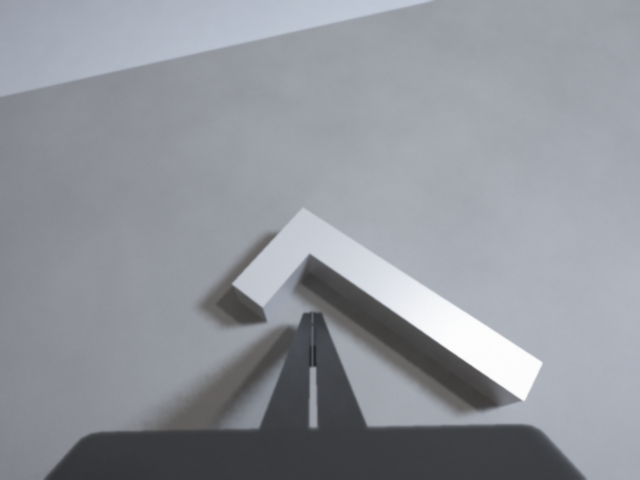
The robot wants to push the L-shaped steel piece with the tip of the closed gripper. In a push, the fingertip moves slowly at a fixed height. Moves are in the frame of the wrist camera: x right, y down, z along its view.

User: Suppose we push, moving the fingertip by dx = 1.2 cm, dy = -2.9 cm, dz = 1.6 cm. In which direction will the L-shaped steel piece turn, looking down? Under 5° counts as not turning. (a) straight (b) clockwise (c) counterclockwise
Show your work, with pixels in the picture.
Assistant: The push goes from (312, 320) to (339, 249).
In the picture, it goes mostly up.
The center of mass is at (369, 296).
The push's line passes left of the center of mass.
Pushing up, left of the center of mass, turns it clockwise.
Answer: b

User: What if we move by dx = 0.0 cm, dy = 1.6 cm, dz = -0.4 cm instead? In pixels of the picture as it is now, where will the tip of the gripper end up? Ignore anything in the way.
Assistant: (312, 363)
